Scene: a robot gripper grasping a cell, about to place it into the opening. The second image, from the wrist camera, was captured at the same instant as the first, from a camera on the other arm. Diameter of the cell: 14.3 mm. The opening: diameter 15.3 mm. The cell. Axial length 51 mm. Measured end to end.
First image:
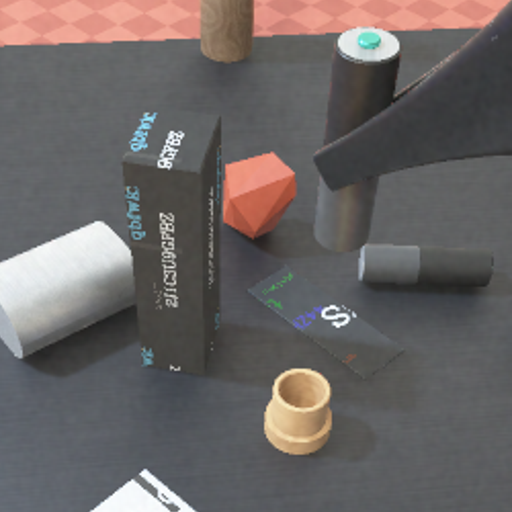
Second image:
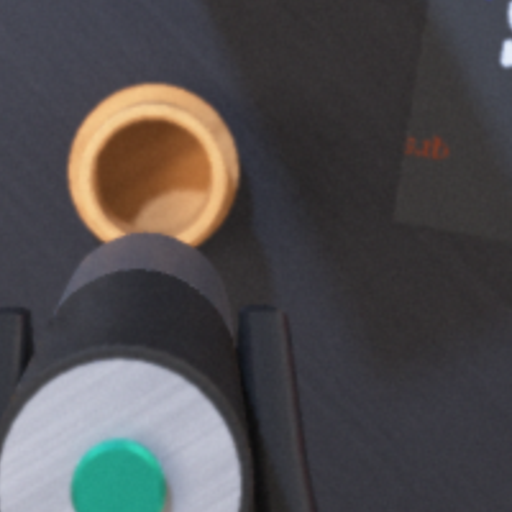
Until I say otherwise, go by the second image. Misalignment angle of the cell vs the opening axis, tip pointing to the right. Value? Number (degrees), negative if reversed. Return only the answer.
1
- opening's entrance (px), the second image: x=153, y=179

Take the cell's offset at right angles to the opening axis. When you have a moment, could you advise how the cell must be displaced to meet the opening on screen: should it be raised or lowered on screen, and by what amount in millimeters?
Raised, 5.7 mm

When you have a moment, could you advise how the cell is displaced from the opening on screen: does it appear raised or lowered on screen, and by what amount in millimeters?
Lowered, 5.7 mm
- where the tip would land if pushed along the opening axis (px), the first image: x=316, y=398
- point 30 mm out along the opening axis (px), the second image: x=152, y=205
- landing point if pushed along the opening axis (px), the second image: x=149, y=226
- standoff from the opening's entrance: 65.2 mm
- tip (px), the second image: x=145, y=317
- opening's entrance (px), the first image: x=302, y=389
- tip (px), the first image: x=341, y=234

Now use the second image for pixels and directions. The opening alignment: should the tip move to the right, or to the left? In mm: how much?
right, 0.5 mm

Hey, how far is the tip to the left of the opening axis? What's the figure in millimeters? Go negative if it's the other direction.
0.5
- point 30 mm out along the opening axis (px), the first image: x=311, y=322
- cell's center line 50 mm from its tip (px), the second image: x=119, y=485

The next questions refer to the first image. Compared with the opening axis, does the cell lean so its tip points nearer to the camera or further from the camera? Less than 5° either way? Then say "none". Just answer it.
none
